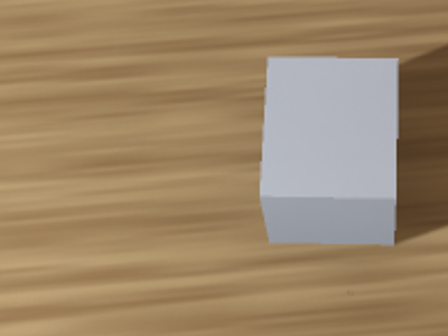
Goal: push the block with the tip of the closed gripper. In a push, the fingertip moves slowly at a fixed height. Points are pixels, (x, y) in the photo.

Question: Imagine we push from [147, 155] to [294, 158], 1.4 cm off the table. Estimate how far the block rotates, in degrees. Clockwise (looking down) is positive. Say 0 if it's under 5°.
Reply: 0
